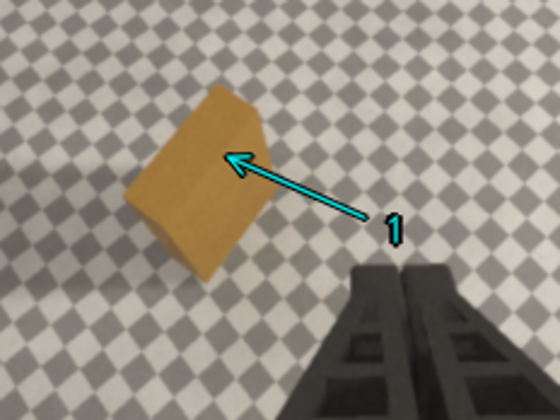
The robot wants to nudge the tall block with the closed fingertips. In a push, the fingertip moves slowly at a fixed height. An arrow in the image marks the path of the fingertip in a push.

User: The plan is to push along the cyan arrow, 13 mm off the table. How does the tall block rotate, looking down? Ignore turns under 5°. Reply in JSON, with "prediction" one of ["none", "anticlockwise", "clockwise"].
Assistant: {"prediction": "anticlockwise"}
